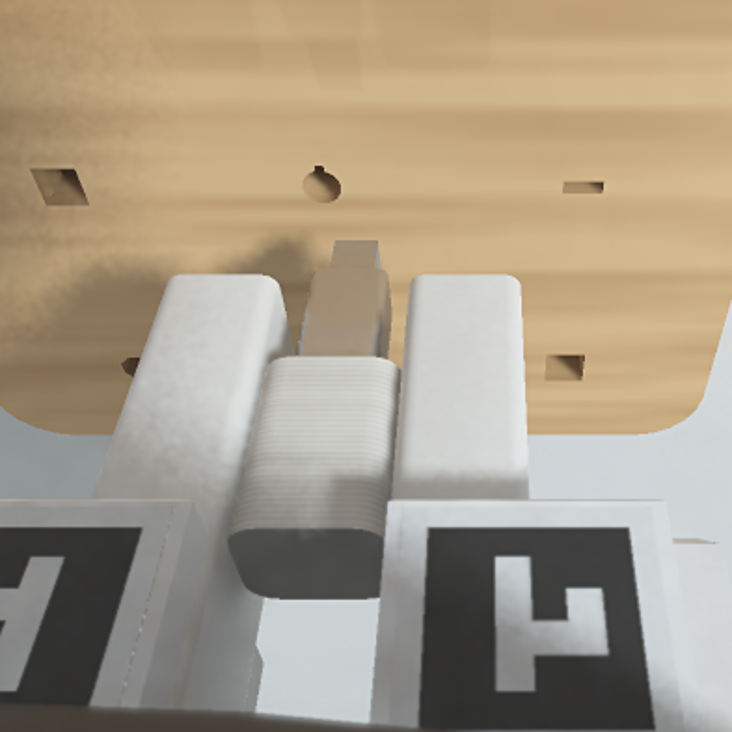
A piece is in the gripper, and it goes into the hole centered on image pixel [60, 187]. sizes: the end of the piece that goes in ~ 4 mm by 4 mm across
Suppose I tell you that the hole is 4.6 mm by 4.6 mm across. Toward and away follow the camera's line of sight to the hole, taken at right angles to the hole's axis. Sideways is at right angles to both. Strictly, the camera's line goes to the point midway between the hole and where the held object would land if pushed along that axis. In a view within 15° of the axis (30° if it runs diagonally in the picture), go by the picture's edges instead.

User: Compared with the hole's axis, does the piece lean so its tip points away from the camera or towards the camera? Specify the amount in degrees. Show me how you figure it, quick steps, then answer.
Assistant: Tip at [358, 256]
30 mm back along its center line: [320, 524]
If it were straight, that would be at [320, 524]
The difference has a component of 0.0 px towards the camera
At about 8.16 px/mm, that's 0.0 / 8.16 = 0.0 mm
Its rear end leans asin(0.0 / 30) = 0° that way
Answer: 0°
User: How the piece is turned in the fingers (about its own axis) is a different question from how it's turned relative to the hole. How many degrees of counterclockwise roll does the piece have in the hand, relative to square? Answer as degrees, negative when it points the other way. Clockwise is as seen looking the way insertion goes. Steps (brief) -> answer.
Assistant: Across its tip, its midline runs from [337, 256] to [380, 256]
Square in the fingers, that would run from [337, 256] to [380, 256]
So it's rolled about 0°
Answer: 0
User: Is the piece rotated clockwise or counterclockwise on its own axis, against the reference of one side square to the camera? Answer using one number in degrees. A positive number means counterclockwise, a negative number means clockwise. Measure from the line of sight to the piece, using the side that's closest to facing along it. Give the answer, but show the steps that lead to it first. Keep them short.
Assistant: Across its tip, its midline runs from [337, 256] to [380, 256]
Square to the camera, that would run from [337, 252] to [380, 259]
So it's rolled about 12° counterclockwise
Answer: 12
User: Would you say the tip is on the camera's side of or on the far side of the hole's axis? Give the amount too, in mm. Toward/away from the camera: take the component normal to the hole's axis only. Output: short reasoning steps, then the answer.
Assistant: Tip at [358, 256], hole at [60, 187]
Gap along the axis ≈ 11.2 mm
Pushed straight in, it lands at [369, 186]
Its miss has a component of 112.3 px towards the camera
Scale that way ≈ 7.6 px/mm
Offset = 112.3 / 7.6 = 14.8 mm
Answer: camera's side, 14.8 mm
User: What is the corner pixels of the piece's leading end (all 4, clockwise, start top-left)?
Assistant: [334, 239], [378, 239], [382, 272], [340, 272]
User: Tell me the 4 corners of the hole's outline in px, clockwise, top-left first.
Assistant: [29, 168], [74, 168], [89, 205], [46, 205]
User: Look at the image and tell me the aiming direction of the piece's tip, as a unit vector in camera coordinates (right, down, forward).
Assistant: [0.00, -0.75, 0.66]
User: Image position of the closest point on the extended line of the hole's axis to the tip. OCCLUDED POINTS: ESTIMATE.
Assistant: [22, 257]
